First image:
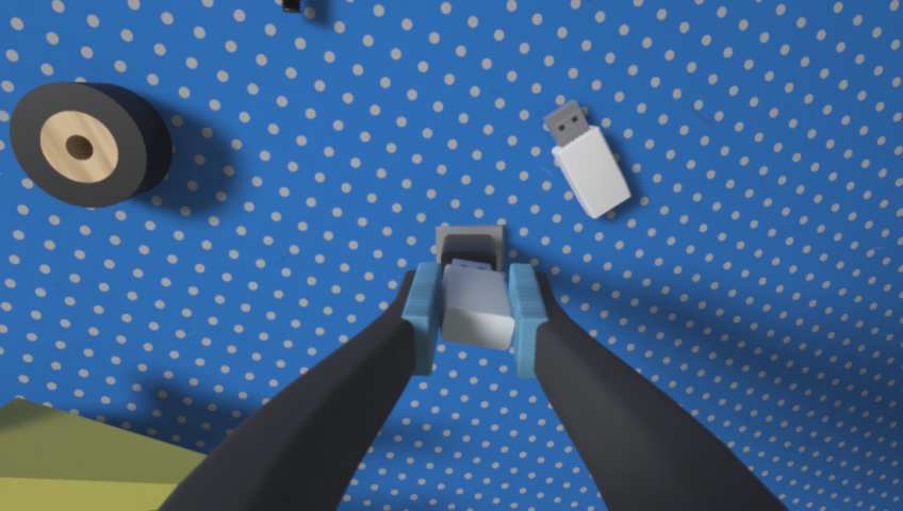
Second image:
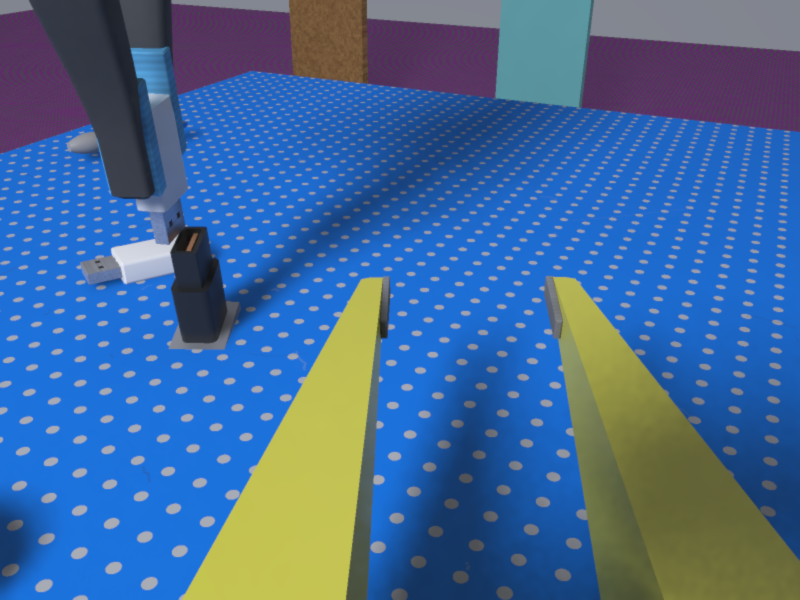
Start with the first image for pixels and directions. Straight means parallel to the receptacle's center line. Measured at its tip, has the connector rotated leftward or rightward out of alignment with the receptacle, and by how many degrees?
Leftward, 2°
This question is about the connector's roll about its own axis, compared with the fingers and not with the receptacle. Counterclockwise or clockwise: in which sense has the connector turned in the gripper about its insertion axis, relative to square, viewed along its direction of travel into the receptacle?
Clockwise
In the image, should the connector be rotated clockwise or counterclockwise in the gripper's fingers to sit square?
counterclockwise
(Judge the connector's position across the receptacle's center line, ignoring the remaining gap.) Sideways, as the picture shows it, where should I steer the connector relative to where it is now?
Further left
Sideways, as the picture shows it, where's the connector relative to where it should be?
Too far right
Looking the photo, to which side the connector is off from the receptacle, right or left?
Right
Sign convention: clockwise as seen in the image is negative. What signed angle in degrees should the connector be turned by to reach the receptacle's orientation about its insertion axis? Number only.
10
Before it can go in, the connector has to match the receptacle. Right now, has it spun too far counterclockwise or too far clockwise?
clockwise
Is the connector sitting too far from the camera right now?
No
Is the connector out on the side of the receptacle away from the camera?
No
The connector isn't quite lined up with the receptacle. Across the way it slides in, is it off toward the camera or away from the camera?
toward
